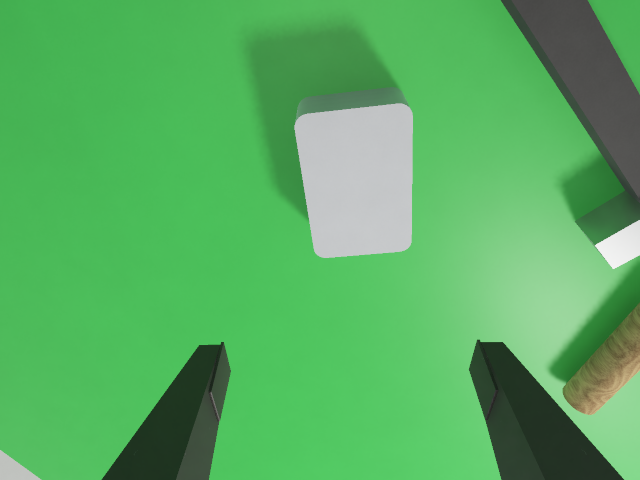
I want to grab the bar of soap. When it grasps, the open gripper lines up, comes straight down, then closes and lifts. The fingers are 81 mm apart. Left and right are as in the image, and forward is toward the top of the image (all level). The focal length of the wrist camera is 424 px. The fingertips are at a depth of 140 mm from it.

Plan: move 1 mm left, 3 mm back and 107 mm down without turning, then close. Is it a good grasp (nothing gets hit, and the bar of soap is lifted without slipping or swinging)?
Yes

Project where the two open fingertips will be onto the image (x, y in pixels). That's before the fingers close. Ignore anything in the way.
(264, 200) and (414, 197)
